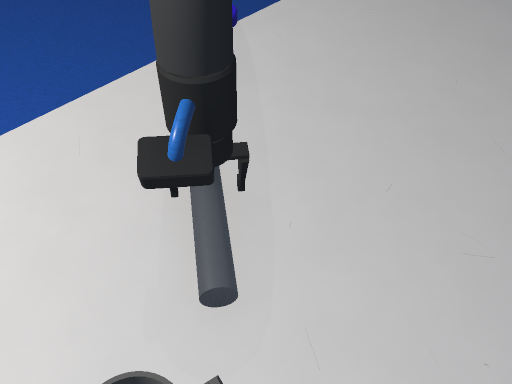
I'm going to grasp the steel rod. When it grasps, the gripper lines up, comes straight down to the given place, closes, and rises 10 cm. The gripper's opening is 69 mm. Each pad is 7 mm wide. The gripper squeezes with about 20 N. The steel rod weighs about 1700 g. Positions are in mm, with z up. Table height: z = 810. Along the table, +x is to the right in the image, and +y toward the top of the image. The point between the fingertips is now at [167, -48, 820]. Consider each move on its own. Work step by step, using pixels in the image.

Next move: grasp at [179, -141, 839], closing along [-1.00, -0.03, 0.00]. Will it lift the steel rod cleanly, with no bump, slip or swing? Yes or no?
Open fingertips: [177, 248] and [246, 247]
Their height above the table: 29 mm
Way in: clear.
The fingers overlap it by 8 mm from their tips.
They meet a corner or a slope.
That's too steep for friction to hold.
Answer: No

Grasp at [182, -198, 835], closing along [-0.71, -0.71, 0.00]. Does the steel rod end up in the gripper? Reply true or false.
Open fingertips: [182, 325] and [239, 278]
Their height above the table: 25 mm
Way in: clear.
The fingers overlap it by 12 mm from their tips.
They only catch its edge, so the first finger pushes it aside.
Answer: false
